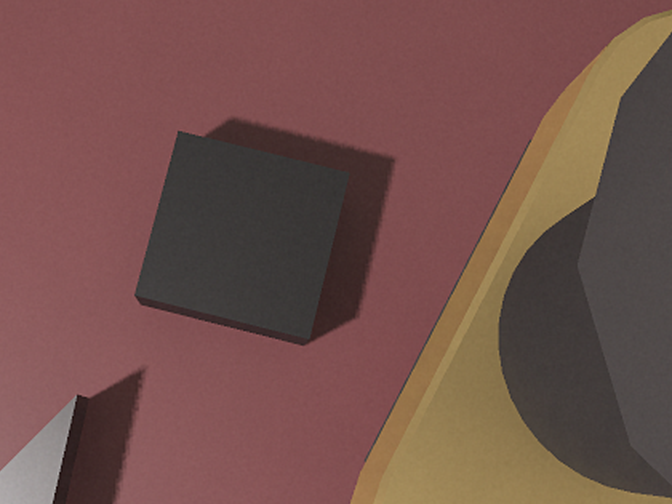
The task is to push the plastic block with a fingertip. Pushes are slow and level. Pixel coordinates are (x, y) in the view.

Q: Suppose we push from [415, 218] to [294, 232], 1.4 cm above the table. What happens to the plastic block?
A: It slides along with almost no turn.

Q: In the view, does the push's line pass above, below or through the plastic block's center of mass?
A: Through it

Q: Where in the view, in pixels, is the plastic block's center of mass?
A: [242, 240]
